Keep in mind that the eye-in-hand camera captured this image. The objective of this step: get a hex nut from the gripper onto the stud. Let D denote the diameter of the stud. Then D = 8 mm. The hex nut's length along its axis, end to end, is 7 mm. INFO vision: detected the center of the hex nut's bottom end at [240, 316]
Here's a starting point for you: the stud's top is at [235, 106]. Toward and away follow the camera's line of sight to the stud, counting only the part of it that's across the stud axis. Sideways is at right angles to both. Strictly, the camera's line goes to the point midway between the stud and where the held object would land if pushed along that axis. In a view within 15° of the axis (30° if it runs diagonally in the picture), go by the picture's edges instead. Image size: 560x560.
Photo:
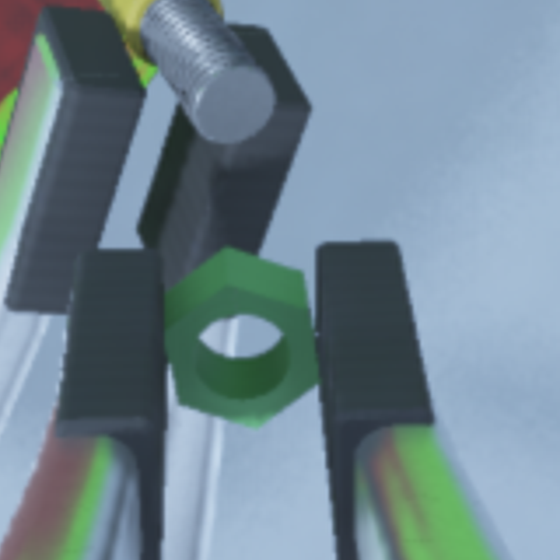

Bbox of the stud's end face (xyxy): [194, 68, 275, 144]
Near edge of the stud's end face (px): [216, 76]
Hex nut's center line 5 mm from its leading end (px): [241, 346]
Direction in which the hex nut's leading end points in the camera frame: [0.00, -0.30, 0.95]
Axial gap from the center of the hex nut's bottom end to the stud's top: 4.5 mm
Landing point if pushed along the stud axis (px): [224, 288]

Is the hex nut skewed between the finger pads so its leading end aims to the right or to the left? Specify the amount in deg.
0.0 degrees

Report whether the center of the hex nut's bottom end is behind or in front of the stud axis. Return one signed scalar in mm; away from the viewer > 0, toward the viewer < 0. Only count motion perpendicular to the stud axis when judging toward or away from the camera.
16.5

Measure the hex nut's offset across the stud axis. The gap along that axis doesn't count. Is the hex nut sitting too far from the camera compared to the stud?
Yes

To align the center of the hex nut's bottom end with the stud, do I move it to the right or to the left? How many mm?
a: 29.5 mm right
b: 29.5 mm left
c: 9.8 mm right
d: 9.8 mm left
c

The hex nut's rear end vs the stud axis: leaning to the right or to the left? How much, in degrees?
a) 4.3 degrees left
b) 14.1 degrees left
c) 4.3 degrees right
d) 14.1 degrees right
b

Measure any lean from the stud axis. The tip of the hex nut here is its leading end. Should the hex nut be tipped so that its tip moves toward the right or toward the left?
Its tip should move toward the left.

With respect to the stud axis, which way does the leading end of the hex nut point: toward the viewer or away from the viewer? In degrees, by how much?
Away, 13.1 degrees

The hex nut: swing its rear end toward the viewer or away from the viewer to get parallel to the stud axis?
Away
